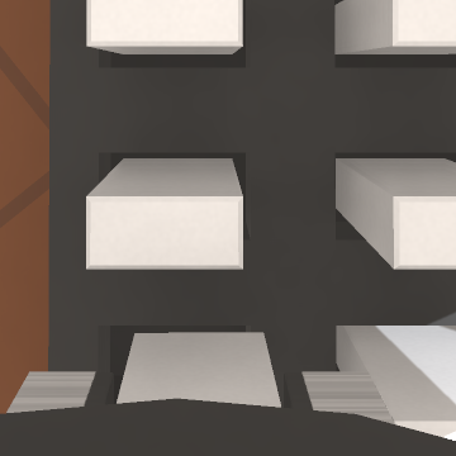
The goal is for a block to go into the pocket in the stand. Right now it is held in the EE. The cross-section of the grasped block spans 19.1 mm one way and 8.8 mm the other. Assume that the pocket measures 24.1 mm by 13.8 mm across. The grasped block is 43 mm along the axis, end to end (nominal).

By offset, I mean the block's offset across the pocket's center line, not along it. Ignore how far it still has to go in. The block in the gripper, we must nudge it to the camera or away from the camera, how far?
Away from the camera, 4.0 mm.

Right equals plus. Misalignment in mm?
3.7 mm
